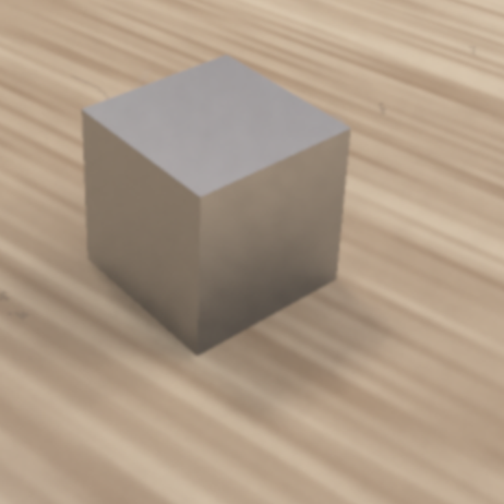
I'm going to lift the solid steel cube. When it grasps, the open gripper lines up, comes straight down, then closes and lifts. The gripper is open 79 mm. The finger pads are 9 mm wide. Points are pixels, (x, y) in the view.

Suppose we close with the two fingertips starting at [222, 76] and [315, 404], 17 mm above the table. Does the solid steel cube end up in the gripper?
Yes.
